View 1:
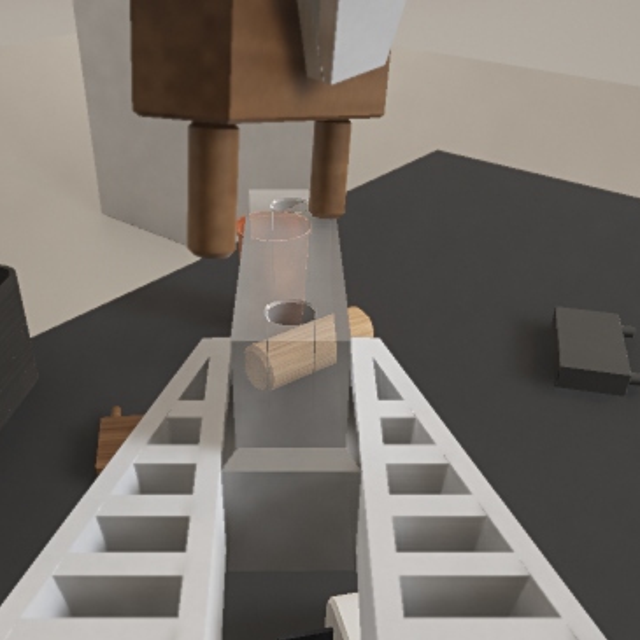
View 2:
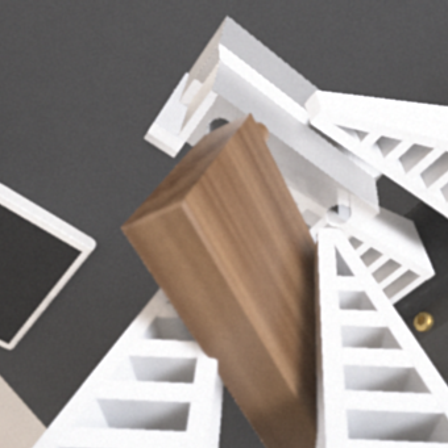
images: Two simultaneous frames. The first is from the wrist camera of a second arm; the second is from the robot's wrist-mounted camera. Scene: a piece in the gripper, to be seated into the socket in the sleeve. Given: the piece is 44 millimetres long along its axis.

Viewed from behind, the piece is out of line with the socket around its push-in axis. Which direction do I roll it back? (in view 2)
Counterclockwise
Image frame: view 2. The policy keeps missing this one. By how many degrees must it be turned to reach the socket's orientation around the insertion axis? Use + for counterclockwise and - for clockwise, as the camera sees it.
24.0°
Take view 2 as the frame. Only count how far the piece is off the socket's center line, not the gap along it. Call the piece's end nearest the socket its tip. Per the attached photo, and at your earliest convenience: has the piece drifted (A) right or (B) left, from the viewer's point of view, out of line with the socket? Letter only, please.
A
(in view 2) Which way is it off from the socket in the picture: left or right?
Right
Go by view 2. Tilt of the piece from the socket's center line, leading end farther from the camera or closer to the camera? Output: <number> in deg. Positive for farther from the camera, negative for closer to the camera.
10.3
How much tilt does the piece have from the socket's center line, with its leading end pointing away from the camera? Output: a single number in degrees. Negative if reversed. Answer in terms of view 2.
10.3
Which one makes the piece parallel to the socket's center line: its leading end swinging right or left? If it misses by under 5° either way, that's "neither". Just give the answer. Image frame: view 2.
left
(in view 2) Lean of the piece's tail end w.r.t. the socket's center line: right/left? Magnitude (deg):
8.0° left
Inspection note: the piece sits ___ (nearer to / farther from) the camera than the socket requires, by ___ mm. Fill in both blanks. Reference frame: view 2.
Farther from, 3.2 mm
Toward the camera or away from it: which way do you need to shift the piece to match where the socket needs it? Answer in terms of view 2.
Toward
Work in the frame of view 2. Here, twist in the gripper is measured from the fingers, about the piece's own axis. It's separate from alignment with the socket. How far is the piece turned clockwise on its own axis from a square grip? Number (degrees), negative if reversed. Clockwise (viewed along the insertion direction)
-28.8
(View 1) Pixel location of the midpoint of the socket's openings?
(291, 251)
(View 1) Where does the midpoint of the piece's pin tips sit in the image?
(277, 233)
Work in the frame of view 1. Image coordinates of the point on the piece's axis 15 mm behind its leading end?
(285, 70)
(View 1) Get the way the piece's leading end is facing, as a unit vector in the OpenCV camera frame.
[-0.06, 0.91, 0.40]
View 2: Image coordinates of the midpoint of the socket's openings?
(282, 175)
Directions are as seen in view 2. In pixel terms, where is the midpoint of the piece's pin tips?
(292, 202)
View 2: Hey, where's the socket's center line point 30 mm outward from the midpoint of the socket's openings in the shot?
(275, 289)
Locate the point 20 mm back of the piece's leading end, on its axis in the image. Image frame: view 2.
(272, 255)
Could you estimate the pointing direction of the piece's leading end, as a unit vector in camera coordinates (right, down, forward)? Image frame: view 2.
[0.20, -0.56, 0.80]
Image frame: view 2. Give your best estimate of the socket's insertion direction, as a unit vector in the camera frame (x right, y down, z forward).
[0.06, -0.71, 0.70]
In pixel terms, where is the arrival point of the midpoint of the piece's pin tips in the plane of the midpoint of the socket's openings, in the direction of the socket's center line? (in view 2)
(292, 191)
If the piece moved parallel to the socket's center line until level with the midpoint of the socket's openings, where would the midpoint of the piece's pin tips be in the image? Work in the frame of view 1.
(277, 265)
